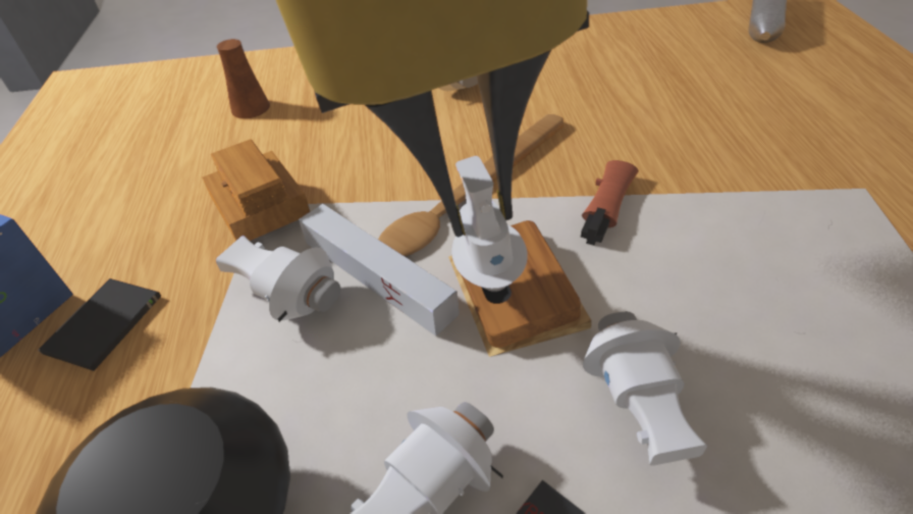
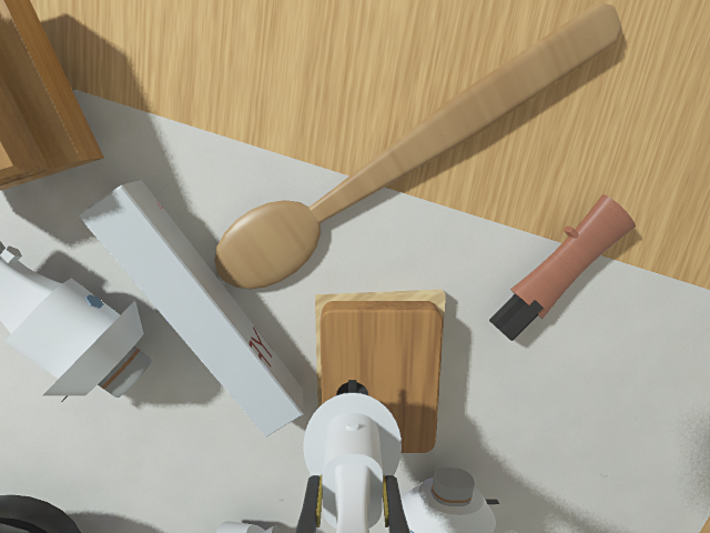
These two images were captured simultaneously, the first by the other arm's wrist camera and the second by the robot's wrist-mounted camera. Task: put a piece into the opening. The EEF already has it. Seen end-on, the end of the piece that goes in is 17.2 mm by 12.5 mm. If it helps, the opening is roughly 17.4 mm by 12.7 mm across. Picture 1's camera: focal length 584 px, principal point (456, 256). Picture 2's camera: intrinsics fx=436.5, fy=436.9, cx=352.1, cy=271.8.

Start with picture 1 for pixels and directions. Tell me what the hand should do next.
It's lined up and straight, so slide it straight in.
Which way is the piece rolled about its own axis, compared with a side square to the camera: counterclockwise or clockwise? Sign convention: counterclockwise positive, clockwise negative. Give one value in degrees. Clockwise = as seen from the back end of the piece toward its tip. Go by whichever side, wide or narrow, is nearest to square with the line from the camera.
11
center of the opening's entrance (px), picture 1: (496, 289)
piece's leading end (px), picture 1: (493, 277)
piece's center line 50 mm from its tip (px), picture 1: (479, 199)
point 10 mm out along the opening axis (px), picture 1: (493, 276)
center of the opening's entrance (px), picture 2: (352, 401)
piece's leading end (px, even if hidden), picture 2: (352, 415)
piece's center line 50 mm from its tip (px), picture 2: (352, 531)
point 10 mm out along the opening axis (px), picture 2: (352, 416)
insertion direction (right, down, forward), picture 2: [0.00, -0.29, 0.96]
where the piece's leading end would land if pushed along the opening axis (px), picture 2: (352, 401)
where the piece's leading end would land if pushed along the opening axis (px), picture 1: (496, 289)
